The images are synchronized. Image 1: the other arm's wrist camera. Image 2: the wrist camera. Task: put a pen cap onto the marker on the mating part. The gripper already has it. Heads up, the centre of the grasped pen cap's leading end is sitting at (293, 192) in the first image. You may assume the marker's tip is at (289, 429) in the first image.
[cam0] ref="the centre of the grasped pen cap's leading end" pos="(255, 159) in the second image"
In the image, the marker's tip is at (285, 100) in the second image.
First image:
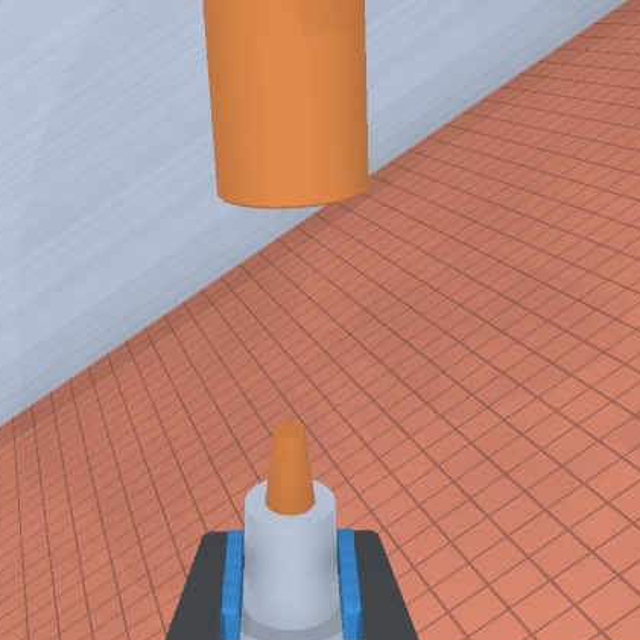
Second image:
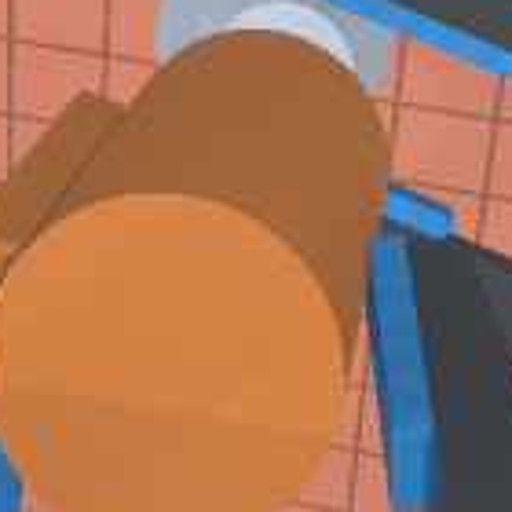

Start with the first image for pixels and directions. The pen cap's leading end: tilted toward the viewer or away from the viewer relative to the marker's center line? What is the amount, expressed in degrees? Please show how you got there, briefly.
If it were straight, the pen cap would be seen about 72° from end-on
It's seen about 78° from end-on
Its back end leans 78 - 72 = 6° away from the viewer, so its leading end points toward the viewer
So: toward, 6°
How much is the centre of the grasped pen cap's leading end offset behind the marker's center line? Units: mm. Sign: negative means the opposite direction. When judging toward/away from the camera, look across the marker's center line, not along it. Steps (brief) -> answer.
Leading end at (293, 192), marker at (289, 429)
Gap along the axis ≈ 24.9 mm
Pushed straight on, it lands at (294, 415)
Its miss has a component of 14.1 px away from the viewer
Scale that way ≈ 4.72 px/mm
Offset = 14.1 / 4.72 = 3.0 mm
So: 3.0
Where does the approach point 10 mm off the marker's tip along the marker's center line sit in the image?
(288, 344)
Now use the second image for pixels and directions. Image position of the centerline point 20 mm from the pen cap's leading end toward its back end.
(216, 248)
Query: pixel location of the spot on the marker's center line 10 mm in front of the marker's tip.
(291, 133)
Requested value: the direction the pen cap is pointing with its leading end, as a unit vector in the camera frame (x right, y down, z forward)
[0.12, -0.11, 0.99]
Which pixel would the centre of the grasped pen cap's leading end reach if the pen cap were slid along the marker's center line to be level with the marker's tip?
(245, 75)
